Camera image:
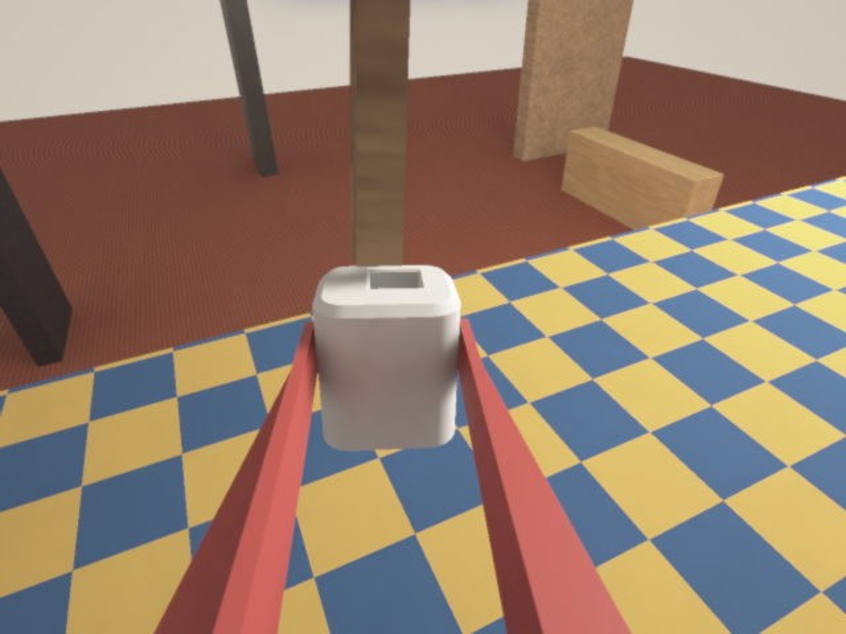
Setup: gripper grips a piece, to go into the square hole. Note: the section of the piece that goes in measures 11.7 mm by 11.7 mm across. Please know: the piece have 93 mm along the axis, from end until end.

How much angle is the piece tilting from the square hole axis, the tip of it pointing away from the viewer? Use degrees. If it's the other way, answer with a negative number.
-4.8
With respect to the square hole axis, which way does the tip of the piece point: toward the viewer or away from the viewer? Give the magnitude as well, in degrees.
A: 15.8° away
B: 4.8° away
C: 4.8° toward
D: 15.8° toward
C
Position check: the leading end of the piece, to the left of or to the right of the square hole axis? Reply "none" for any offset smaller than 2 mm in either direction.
left
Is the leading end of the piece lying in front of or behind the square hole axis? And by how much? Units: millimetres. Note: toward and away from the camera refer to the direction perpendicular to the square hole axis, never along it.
behind, 2.8 mm
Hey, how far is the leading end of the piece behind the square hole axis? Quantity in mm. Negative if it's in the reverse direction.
2.8
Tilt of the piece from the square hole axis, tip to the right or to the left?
left
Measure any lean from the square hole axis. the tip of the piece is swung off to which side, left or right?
left
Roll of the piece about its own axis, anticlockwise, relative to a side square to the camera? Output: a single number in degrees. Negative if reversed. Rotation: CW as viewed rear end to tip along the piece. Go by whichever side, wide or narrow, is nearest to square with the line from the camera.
11.3
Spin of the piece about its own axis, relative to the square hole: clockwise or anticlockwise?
anticlockwise
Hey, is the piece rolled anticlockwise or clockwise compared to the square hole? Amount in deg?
anticlockwise, 11.6°
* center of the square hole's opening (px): (394, 278)
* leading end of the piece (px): (375, 260)
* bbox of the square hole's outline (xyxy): [369, 269, 421, 288]
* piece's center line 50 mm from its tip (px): (378, 51)
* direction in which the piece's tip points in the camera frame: [-0.05, 0.94, 0.34]
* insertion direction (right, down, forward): [-0.01, 0.91, 0.42]
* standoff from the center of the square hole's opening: 4.0 mm
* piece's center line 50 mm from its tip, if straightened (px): (369, 48)
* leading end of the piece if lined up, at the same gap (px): (394, 264)
